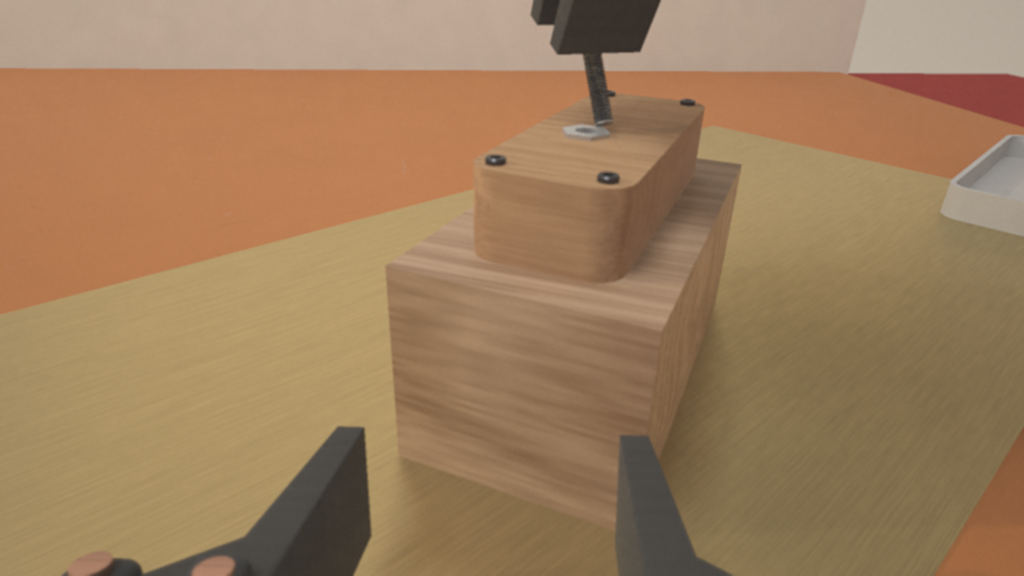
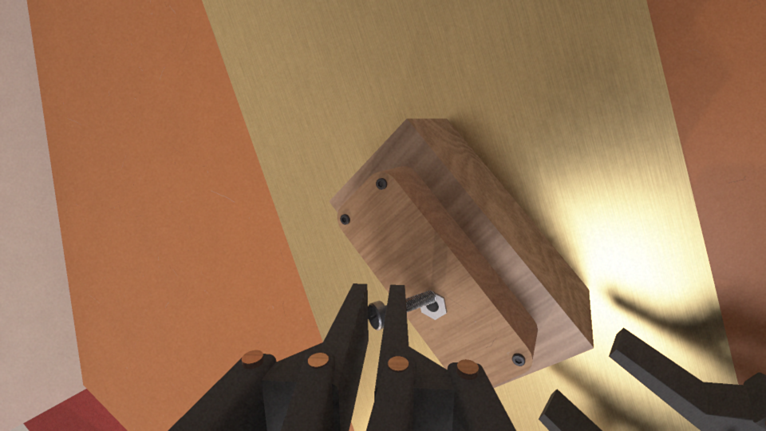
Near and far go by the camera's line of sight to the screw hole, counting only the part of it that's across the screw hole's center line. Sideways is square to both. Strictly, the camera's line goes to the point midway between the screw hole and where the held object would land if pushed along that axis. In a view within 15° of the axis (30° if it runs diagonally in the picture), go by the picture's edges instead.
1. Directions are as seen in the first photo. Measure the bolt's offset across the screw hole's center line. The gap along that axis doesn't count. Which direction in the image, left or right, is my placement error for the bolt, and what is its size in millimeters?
Right, 4 mm
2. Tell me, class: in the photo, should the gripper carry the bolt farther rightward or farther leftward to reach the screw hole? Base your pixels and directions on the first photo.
It should carry it farther leftward.
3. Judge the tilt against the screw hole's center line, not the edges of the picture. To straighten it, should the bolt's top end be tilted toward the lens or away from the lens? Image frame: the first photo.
Toward the lens, 26 degrees.
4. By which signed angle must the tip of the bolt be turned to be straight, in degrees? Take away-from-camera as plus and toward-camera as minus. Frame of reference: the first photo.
+26°
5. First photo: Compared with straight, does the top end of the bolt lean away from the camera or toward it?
away
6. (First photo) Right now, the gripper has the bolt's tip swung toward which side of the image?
Right
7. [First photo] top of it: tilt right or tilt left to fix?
right
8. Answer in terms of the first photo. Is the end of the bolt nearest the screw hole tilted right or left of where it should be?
right
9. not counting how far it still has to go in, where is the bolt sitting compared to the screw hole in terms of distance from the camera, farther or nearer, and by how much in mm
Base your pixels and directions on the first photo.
farther, 2 mm
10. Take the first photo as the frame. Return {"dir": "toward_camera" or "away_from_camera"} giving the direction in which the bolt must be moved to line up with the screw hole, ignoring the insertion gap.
{"dir": "toward_camera"}
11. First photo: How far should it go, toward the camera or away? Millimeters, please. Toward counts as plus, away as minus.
+2 mm
